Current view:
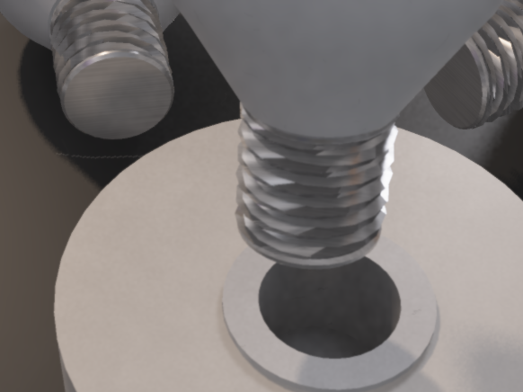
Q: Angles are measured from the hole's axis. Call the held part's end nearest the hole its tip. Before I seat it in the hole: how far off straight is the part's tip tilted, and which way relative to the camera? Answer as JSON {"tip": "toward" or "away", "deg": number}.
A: {"tip": "toward", "deg": 12}
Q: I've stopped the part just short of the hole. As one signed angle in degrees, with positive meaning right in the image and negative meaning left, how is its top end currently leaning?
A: -2°
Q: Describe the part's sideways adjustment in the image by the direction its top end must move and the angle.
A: Right, 2°
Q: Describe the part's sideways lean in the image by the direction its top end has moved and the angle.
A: Left, 2°
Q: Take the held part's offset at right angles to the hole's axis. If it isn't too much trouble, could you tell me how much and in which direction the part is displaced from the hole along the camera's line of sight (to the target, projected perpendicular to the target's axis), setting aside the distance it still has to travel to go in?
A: 2.1 mm toward the camera
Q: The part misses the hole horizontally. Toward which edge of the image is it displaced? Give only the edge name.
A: left
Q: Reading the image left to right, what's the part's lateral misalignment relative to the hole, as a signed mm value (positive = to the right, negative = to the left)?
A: -5.5 mm
